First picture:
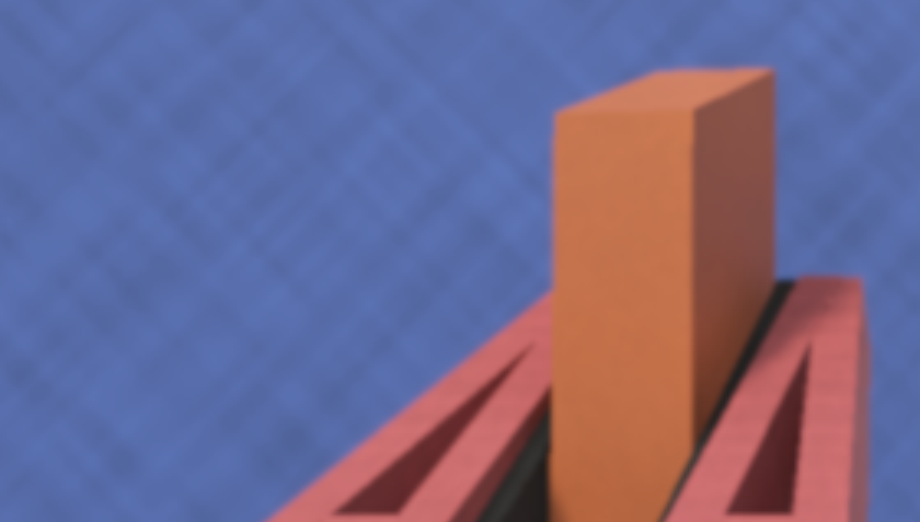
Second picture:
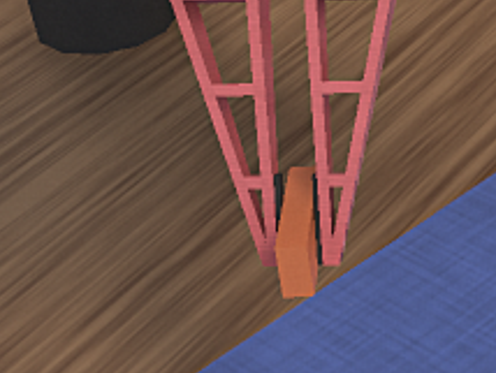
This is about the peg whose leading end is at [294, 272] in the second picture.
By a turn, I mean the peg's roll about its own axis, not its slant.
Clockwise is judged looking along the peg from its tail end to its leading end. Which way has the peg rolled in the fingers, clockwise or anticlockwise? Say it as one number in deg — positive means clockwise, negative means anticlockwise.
+2
